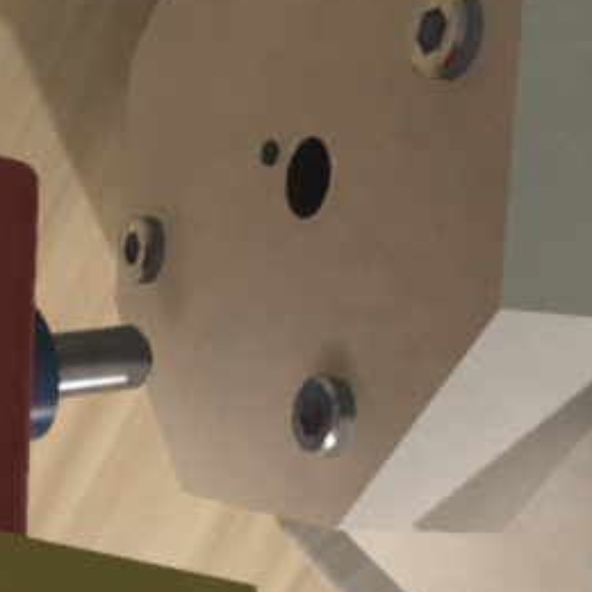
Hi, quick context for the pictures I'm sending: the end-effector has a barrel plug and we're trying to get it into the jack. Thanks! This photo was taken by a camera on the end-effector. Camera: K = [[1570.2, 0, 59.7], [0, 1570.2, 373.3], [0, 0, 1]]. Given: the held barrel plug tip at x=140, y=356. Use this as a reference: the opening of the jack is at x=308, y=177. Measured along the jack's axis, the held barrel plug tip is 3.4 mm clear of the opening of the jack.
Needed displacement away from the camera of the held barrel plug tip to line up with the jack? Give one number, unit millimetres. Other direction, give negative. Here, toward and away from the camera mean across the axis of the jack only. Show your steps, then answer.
Leading end at x=140, y=356, jack at x=308, y=177
Gap along the axis ≈ 3.4 mm
Pushed straight in, it lands at x=175, y=358
Its miss has a component of 113.6 px away from the camera
Scale that way ≈ 6.31 px/mm
Offset = 113.6 / 6.31 = 18.0 mm
So: -18.0
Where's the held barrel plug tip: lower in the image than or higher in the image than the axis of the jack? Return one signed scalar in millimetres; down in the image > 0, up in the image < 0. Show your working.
Leading end at x=140, y=356, jack at x=308, y=177
Gap along the axis ≈ 3.4 mm
Pushed straight in, it lands at x=175, y=358
Its miss has a component of 191.0 px down in the image
Scale that way ≈ 12.52 px/mm
Offset = 191.0 / 12.52 = 15.3 mm
So: 15.3
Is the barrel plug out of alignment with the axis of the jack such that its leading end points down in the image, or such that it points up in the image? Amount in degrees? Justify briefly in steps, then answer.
Leading end at x=140, y=356
10 mm back along its center line: x=36, y=368
If it were straight, that would be at x=32, y=348
The difference has a component of 18.3 px down in the image
At about 12.17 px/mm, that's 18.3 / 12.17 = 1.5 mm
Its rear end leans asin(1.5 / 10) = 9° that way, so its leading end points up in the image
So: 9 deg up
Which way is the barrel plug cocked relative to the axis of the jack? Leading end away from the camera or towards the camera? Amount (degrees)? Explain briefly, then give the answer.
If it were straight, the barrel plug would be seen about 63° from end-on
It's seen about 59° from end-on
Its rear end leans 63 - 59 = 4° towards the camera, so its leading end points away from the camera
So: 4 deg away
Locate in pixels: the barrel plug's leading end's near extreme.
x=152, y=357
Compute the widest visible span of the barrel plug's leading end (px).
45
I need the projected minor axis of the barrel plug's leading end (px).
23
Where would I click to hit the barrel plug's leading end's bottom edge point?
x=141, y=378
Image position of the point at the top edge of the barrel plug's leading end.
x=139, y=333
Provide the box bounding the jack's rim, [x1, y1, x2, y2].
[286, 136, 331, 218]
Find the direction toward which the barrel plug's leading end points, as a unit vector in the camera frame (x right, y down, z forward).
[0.88, -0.10, 0.47]
